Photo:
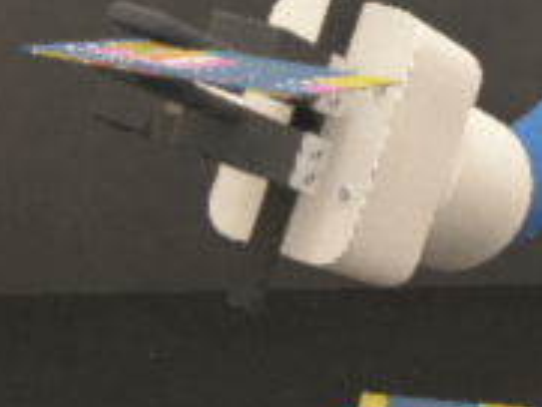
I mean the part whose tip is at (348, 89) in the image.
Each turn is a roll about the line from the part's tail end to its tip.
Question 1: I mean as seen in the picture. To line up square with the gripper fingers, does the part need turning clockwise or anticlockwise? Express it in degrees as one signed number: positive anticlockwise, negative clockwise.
-17
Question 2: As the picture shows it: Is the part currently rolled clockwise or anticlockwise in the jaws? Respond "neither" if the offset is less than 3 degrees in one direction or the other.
Anticlockwise
